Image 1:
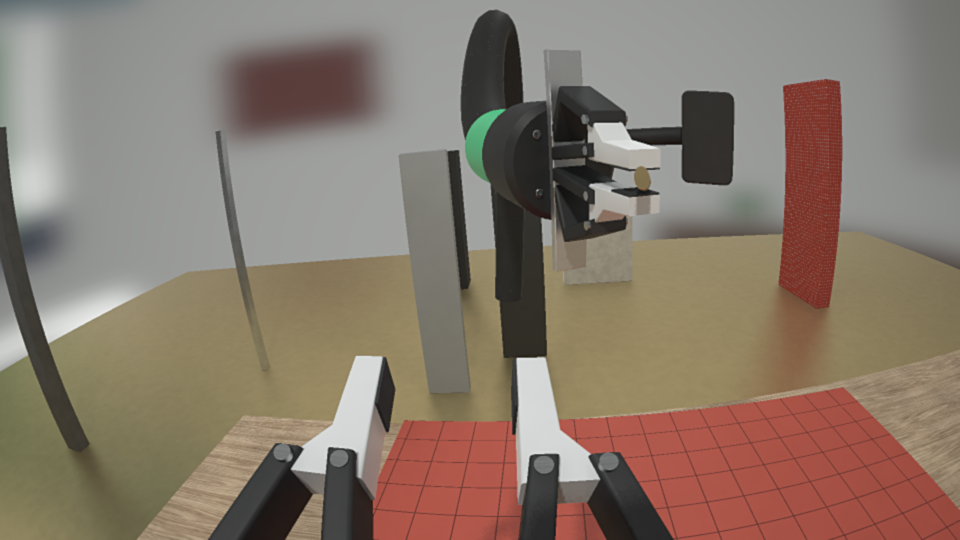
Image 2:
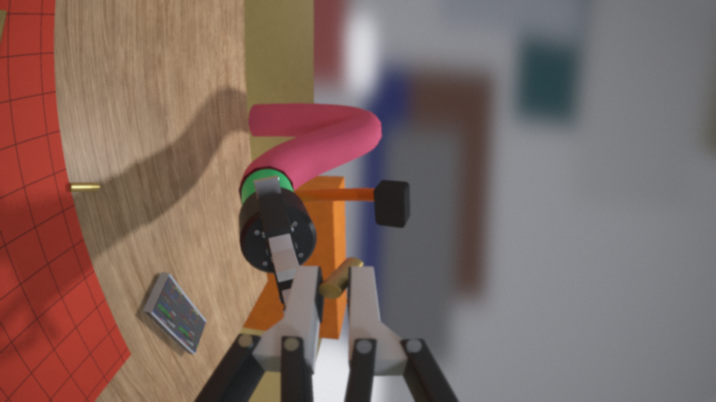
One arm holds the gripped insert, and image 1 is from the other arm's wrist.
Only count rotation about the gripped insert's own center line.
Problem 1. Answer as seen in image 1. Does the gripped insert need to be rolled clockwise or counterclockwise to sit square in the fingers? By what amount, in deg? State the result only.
clockwise, 6°

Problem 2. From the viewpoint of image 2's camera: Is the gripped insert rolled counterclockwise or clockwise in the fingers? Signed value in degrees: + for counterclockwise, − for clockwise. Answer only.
-6

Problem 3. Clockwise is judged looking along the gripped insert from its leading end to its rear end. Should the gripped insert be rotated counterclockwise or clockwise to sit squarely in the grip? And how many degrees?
clockwise, 6°
